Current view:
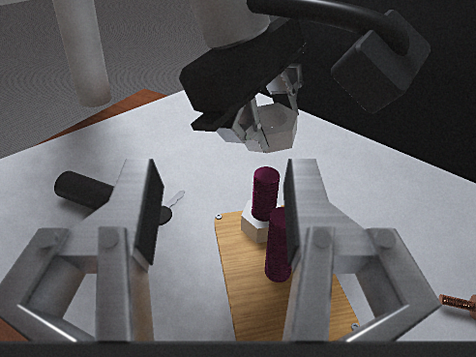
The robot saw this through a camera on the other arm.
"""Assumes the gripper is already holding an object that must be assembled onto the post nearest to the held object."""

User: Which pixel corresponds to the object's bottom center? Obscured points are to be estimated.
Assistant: (272, 136)
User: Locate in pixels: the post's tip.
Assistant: (266, 173)
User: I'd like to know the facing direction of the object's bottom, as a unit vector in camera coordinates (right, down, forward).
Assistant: [0.05, 0.73, 0.68]
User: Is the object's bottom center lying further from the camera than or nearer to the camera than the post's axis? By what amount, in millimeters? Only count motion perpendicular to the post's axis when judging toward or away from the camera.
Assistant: Further, 11.2 mm
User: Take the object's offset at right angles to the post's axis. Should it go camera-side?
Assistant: Yes.
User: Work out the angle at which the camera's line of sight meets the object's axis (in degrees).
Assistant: 48°
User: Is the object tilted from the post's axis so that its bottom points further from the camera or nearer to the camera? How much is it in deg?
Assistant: Further, 9°
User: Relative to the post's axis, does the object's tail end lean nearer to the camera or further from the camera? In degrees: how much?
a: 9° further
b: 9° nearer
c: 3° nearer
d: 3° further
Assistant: b
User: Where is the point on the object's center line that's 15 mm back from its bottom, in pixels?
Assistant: (272, 123)
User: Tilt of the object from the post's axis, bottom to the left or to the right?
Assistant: Right
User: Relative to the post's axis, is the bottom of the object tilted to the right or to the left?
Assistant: Right
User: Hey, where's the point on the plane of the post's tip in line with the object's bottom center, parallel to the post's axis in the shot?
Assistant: (269, 166)
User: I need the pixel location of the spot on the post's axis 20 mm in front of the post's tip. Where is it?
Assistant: (268, 155)
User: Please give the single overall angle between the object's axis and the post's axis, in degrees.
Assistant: 10°
